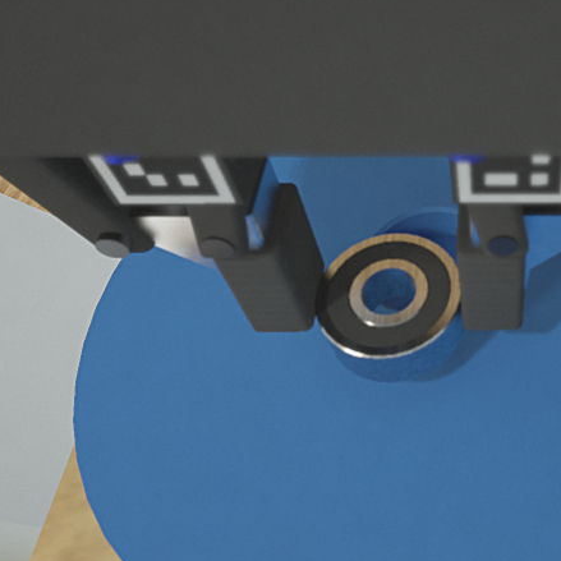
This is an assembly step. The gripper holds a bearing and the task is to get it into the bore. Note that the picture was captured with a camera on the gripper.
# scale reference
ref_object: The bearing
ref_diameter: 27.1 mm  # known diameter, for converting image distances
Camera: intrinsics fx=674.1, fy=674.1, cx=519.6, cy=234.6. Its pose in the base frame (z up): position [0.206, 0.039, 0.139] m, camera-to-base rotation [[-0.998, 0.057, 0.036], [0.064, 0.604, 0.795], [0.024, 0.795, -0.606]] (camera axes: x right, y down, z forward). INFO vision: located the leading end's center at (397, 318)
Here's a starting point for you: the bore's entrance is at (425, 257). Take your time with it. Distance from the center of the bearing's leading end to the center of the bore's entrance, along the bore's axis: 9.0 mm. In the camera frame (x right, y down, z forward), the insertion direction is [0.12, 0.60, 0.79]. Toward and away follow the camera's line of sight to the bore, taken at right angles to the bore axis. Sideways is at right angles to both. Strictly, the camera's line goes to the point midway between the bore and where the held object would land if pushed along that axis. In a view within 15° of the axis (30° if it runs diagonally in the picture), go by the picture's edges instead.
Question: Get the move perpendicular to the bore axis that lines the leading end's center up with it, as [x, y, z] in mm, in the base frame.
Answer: [-2.2, -0.1, -20.8]
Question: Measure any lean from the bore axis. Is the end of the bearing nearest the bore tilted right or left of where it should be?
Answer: left
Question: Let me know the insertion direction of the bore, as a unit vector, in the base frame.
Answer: [-0.05, 1.00, 0.00]
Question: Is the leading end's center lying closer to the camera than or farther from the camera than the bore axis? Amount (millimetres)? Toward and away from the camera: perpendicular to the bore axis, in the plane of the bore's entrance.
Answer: Closer, 18 mm
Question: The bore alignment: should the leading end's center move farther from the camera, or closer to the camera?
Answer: Farther
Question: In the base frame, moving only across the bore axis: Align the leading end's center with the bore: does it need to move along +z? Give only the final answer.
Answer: No
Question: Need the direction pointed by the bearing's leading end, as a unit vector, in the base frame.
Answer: [0.04, 1.00, 0.00]
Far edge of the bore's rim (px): (405, 215)
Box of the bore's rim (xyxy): [364, 209, 486, 310]
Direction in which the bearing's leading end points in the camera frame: [0.02, 0.60, 0.80]
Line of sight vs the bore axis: 38°
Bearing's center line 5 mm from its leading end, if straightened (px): (390, 305)
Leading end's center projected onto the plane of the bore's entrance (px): (409, 340)
